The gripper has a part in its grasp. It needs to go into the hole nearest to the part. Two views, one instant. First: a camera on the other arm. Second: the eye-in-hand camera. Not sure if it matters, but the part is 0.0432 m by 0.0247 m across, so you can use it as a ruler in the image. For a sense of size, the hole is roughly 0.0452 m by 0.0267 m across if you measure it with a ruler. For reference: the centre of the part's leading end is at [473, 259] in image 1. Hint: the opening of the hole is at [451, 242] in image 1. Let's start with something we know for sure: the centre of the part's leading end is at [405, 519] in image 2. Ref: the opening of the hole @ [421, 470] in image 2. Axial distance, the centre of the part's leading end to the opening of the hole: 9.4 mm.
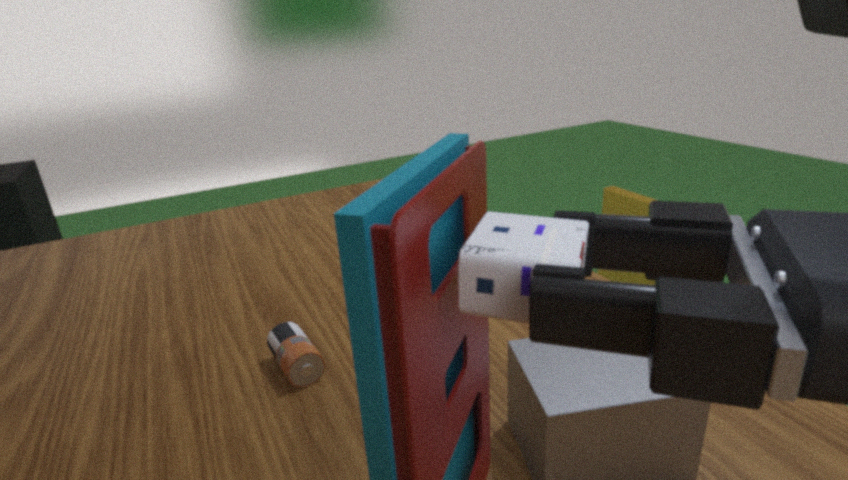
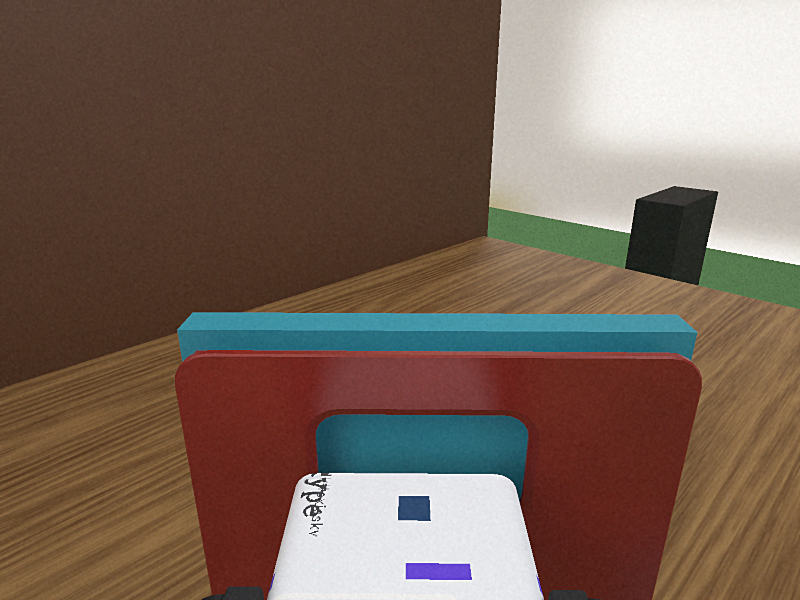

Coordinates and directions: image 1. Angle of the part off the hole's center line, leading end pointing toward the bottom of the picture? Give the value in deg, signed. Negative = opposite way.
-2
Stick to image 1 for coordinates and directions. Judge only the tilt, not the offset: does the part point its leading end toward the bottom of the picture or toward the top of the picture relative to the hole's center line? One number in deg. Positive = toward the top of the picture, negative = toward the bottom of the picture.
2
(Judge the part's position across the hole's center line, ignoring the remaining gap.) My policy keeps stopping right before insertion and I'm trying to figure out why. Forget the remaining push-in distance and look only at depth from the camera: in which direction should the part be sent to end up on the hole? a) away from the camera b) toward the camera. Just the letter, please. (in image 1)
a
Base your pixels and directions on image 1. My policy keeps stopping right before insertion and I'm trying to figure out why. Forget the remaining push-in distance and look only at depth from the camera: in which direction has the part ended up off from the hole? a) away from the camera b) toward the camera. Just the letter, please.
b
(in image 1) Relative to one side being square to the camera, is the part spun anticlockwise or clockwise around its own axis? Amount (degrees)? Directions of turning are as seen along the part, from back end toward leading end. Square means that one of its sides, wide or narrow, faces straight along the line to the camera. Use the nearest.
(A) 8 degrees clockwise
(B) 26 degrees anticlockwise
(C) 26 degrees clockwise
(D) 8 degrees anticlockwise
B
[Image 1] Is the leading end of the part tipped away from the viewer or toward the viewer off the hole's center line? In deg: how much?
toward, 1 degree
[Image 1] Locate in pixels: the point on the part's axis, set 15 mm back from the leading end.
[514, 264]
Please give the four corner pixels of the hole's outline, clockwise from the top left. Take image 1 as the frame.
[466, 190], [468, 250], [434, 302], [429, 231]
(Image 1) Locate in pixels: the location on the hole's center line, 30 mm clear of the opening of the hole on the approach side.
[531, 249]
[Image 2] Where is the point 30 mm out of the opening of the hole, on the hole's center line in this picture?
[425, 590]
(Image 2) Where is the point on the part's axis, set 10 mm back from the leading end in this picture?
[405, 560]
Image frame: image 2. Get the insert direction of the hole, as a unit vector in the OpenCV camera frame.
[0.01, -0.37, 0.93]
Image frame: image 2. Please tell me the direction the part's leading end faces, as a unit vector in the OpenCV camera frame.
[0.01, -0.41, 0.91]
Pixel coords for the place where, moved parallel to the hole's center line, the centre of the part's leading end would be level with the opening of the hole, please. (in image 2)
[405, 486]
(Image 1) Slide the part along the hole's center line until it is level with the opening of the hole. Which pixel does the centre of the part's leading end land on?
[449, 256]
